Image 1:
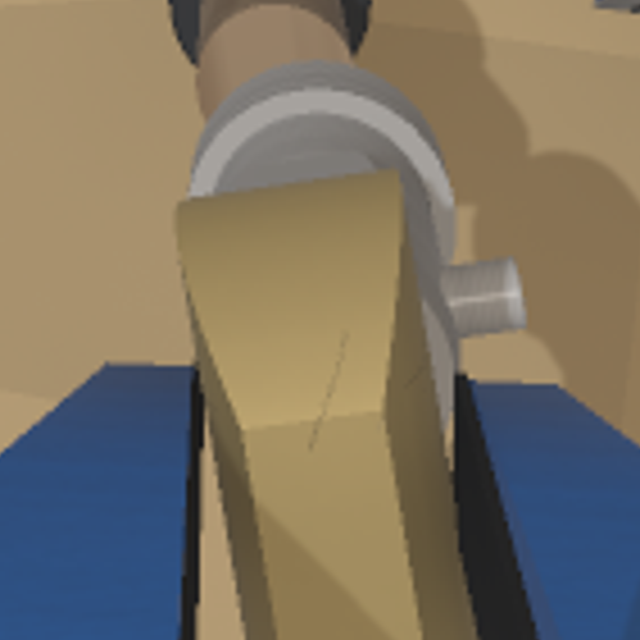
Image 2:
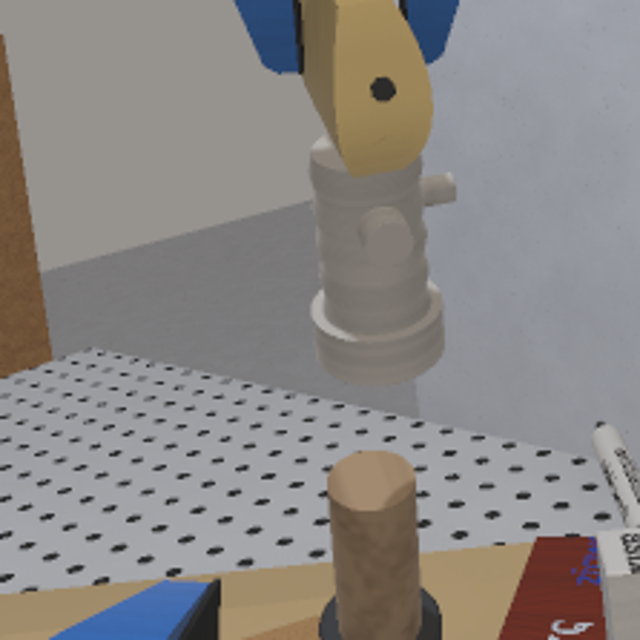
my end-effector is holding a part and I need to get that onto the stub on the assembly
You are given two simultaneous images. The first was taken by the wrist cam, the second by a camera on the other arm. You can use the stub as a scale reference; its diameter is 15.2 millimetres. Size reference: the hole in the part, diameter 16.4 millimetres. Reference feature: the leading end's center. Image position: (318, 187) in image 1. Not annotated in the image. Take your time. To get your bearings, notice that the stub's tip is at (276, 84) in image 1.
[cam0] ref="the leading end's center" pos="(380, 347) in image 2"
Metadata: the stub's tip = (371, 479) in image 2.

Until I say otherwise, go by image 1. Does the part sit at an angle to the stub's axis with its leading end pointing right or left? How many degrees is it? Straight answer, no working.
1.3° right

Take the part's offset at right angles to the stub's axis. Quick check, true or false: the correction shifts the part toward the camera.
True
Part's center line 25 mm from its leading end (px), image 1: (325, 312)
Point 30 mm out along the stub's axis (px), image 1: (284, 191)
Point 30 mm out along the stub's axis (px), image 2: (361, 330)
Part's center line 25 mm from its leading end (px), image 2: (369, 210)
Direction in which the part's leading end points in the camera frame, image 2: [0.05, 0.91, 0.40]
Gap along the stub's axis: 26.9 mm
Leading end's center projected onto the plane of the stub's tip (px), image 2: (388, 480)
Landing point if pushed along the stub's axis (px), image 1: (306, 92)
